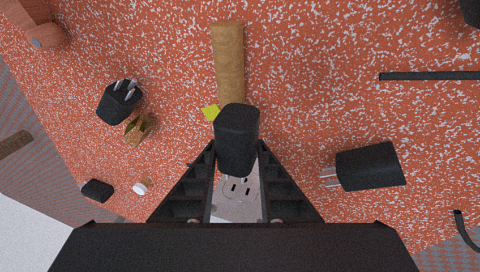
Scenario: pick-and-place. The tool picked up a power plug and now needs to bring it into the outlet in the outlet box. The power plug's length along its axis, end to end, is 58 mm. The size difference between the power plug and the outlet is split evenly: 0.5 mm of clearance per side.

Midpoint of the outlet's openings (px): (242, 184)
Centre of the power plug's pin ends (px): (237, 174)
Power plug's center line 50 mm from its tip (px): (237, 125)
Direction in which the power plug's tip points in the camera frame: [0.00, 0.77, 0.64]
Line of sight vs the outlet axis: 37°
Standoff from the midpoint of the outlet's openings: 16.6 mm
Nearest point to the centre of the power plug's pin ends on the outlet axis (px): (242, 172)
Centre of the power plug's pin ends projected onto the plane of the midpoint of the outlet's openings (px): (237, 187)

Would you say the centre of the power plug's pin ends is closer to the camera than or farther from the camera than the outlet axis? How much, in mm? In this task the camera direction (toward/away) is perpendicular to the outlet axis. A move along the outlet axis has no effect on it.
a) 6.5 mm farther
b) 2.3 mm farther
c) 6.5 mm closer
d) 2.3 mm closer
d

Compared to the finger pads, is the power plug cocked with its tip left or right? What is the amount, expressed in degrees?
0°

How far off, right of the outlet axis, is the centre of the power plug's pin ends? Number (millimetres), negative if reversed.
-3.9
